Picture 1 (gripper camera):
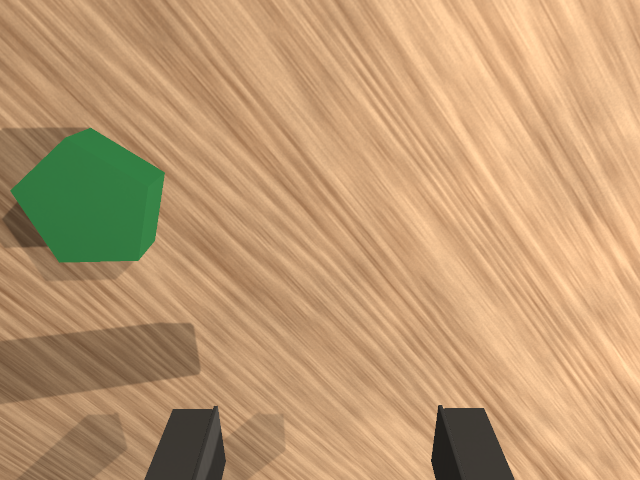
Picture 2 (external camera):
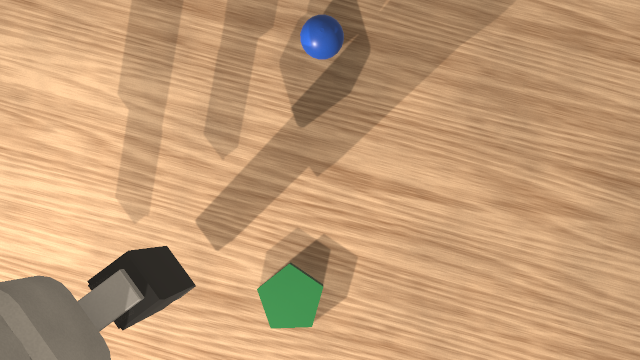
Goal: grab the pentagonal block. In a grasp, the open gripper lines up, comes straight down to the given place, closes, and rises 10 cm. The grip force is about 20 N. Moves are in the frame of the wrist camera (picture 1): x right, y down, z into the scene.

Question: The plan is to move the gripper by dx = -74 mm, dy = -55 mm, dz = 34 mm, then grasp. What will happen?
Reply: It's held firmly, and lifts cleanly.
